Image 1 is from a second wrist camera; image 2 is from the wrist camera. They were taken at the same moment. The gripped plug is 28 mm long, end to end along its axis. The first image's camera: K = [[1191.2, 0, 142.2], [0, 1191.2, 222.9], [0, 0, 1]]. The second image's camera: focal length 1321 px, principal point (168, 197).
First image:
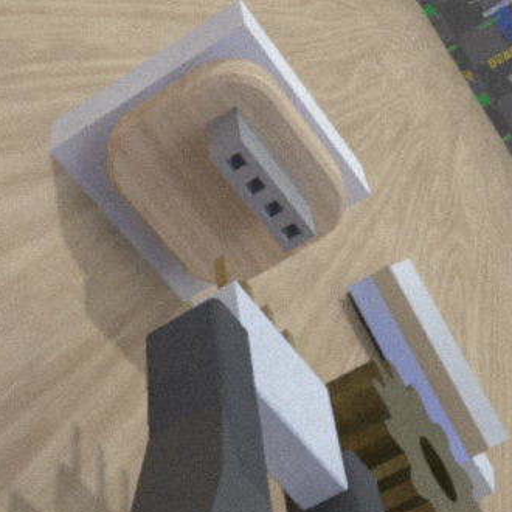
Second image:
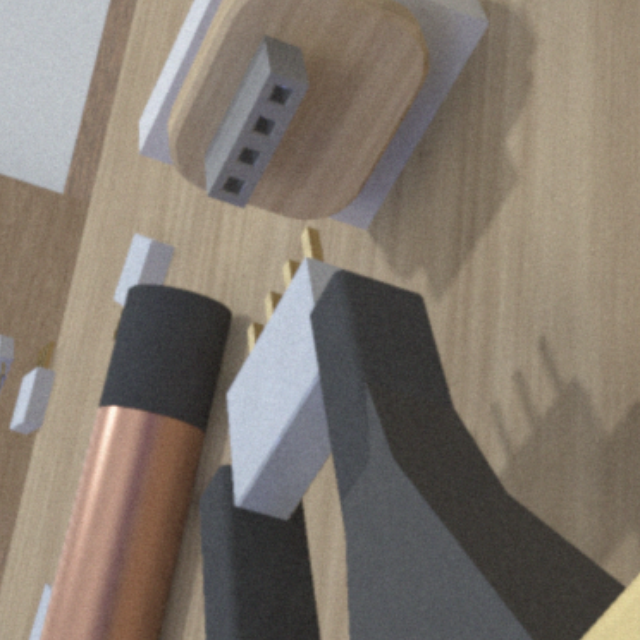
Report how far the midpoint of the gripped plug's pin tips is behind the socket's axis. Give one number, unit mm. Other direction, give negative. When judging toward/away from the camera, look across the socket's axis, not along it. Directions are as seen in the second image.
+3.9

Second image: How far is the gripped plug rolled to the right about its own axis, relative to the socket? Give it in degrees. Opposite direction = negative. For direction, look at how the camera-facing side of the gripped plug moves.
0
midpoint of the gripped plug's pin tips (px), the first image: (254, 298)
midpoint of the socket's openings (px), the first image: (264, 198)
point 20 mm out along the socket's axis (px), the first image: (278, 277)
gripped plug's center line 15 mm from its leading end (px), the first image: (265, 373)
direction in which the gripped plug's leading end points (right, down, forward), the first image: [-0.01, -0.55, 0.83]
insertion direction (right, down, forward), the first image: [-0.01, -0.55, 0.83]
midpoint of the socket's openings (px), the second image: (256, 142)
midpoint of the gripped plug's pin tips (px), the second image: (282, 281)
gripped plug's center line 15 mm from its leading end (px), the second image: (293, 364)
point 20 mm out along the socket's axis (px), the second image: (268, 228)
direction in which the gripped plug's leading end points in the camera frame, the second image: [-0.01, -0.55, 0.83]
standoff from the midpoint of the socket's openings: 25.7 mm
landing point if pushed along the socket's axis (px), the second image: (266, 166)
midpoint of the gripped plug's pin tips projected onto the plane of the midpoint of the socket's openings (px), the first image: (238, 194)

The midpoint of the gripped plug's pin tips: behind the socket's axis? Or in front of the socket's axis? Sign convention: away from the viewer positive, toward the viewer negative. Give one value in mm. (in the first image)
-1.5

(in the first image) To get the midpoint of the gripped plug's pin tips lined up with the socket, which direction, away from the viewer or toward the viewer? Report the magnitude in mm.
1.5 mm away
